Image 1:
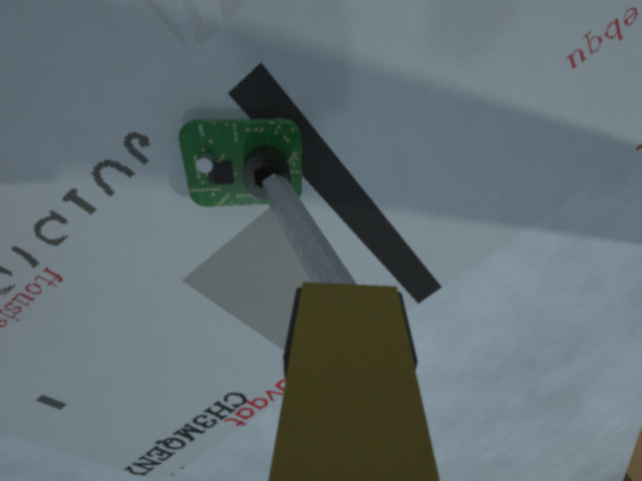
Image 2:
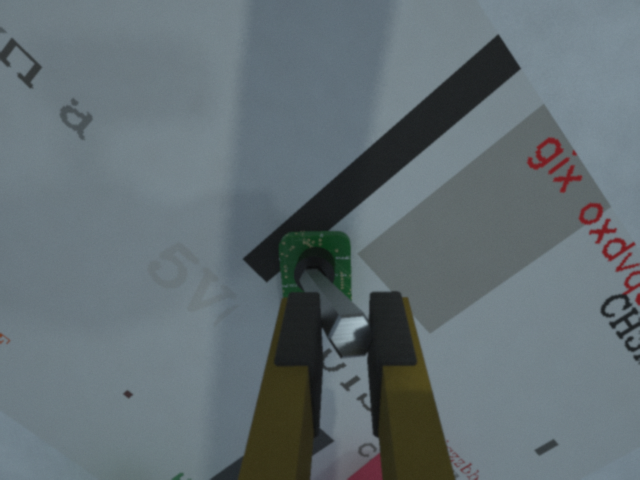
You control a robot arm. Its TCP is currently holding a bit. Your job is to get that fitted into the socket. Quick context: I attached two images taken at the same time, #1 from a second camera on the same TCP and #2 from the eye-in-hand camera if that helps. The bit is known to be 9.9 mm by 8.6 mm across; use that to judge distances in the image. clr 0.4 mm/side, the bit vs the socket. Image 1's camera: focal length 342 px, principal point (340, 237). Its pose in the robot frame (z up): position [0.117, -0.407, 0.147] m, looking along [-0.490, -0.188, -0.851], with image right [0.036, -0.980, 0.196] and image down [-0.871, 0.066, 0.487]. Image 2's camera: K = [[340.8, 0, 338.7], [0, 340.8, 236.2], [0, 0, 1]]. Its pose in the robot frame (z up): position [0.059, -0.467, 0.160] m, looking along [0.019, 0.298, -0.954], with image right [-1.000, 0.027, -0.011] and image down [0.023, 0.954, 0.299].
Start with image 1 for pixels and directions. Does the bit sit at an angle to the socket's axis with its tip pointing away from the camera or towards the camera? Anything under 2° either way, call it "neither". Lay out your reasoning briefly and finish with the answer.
Tip at (273, 184)
30 mm back along its center line: (305, 236)
If it were straight, that would be at (276, 222)
The difference has a component of 18.4 px away from the camera
At about 3.04 px/mm, that's 18.4 / 3.04 = 6.1 mm
Its back end leans asin(6.1 / 30) = 12° that way, so its tip points towards the camera
Final answer: towards

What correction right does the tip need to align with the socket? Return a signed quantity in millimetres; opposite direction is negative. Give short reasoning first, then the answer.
Tip at (273, 184), socket at (266, 177)
Gap along the axis ≈ 9.0 mm
Pushed straight in, it lands at (272, 176)
Its miss has a component of 6.1 px right
Scale that way ≈ 2.7 px/mm
Offset = 6.1 / 2.7 = 2.3 mm
Final answer: -2.3

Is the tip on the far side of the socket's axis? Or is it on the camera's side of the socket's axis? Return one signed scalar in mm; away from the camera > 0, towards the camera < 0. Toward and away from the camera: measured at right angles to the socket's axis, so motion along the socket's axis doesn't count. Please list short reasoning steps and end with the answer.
Image 1: tip at (273, 184), socket at (266, 177)
Image 2: tip at (311, 279), socket at (314, 275)
Let g be the gap along the axis, d the offset away from image 1's camera, and s the offset to the right in image 1
s ≈ 2.3 mm
In image 1 it looks 2.5 mm out along the axis: 0.33 g + 0.94 d - 0.02 s = 2.5
In image 2 it looks 1.8 mm out along the axis: 0.41 g - 0.2 d - 0.89 s = 1.8
Solving: g = 9.1 mm, d = -0.5 mm
Final answer: -0.5

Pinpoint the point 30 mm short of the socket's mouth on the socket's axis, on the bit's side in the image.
(268, 211)

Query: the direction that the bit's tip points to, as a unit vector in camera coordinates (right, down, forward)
[-0.44, -0.62, 0.65]

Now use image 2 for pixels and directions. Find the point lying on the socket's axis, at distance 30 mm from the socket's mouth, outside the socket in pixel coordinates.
(307, 309)

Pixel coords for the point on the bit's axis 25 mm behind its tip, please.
(318, 289)

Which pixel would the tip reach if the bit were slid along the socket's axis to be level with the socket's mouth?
(312, 270)

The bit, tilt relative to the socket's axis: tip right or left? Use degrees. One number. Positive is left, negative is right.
8
